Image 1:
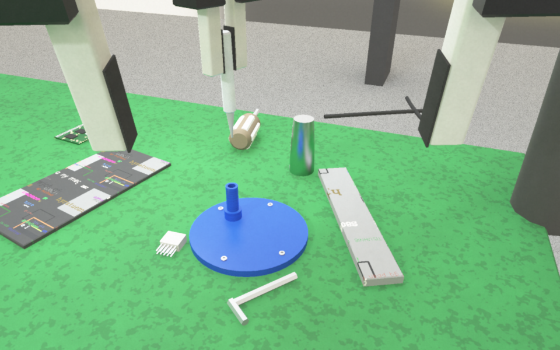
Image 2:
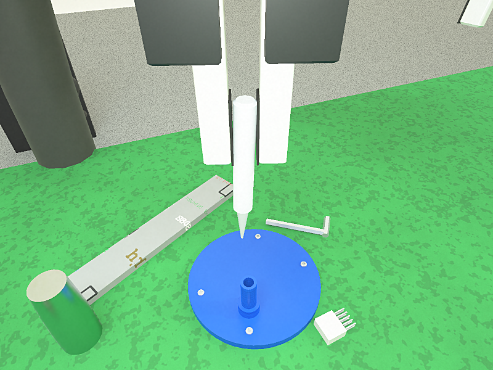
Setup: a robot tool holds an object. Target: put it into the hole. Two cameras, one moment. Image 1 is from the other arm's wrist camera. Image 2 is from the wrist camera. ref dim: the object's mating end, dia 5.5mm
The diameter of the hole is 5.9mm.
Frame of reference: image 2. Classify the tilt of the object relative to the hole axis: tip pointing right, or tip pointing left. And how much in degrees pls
Left, 2°
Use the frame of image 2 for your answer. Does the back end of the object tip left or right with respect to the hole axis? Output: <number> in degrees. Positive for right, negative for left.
2
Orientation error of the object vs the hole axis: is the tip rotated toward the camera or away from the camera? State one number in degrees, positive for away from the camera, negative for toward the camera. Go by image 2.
0
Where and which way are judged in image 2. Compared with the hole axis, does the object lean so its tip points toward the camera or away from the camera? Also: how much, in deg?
0°
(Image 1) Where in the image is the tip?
(232, 137)
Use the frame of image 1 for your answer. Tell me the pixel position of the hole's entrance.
(231, 185)
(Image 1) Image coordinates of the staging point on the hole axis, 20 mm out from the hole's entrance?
(230, 161)
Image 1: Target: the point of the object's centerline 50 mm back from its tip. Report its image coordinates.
(226, 64)
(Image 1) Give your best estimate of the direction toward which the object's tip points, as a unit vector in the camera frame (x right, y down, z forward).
[0.01, 0.85, 0.53]
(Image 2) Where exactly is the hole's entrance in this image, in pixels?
(248, 282)
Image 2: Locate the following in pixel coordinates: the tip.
(242, 237)
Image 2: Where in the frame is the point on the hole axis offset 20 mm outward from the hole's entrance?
(248, 259)
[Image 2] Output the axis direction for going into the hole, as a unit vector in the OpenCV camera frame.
[0.01, 0.76, 0.65]
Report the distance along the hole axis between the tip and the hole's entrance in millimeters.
37.0 mm
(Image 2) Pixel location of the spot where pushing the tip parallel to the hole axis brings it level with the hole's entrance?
(243, 282)
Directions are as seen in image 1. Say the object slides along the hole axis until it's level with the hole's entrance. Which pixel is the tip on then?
(234, 184)
